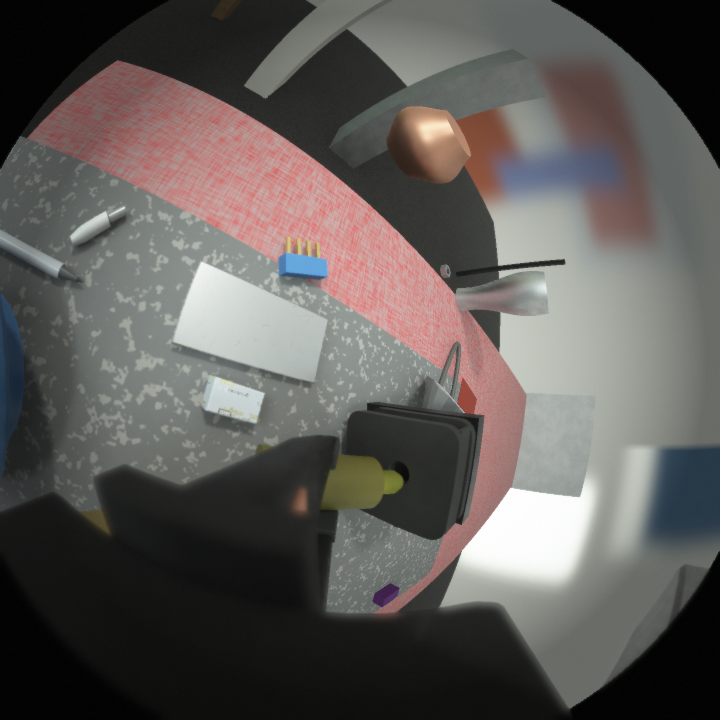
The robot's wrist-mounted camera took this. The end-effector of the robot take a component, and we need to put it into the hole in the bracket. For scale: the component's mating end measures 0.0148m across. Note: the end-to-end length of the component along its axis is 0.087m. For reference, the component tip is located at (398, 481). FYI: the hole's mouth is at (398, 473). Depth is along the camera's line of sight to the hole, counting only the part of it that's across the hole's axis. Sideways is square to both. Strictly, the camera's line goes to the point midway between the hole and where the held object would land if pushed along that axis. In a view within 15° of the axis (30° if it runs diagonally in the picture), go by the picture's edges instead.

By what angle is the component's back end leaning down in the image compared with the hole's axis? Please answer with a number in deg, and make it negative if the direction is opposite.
-20
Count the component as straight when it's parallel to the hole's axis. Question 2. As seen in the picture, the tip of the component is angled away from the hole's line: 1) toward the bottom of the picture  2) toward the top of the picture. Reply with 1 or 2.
1
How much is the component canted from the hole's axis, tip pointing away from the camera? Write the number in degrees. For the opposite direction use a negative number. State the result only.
-6
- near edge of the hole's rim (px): (407, 468)
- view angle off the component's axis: 49°
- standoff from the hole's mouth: 1.9 mm
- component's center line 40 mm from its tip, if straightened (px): (353, 504)
